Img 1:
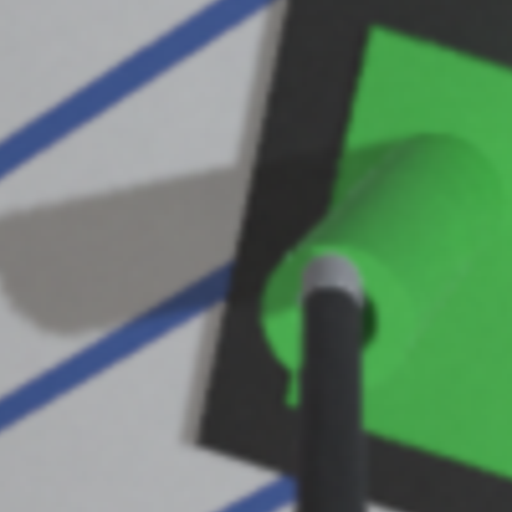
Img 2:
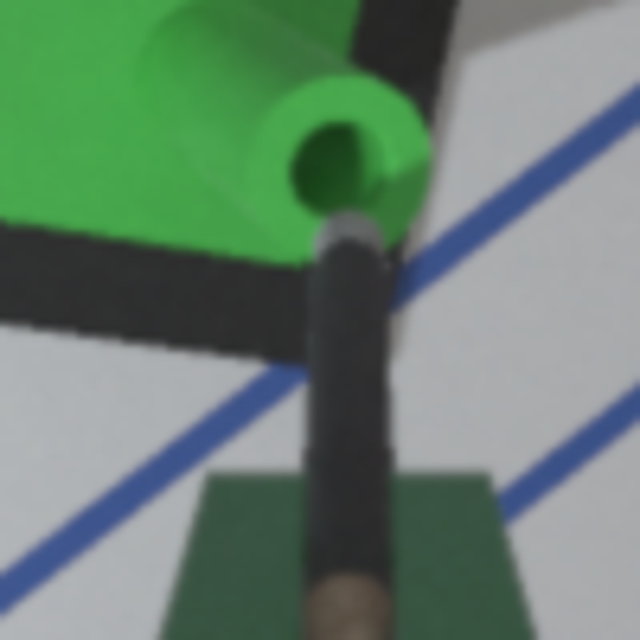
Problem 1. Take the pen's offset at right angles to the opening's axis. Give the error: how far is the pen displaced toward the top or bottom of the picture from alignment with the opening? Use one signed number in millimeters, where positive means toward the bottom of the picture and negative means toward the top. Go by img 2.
+6.6 mm

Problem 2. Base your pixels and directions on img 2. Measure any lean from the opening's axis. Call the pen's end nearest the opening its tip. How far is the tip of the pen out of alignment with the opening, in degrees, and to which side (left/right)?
16 degrees, right

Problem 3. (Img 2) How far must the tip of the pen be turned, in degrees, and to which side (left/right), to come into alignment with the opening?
16 degrees, left
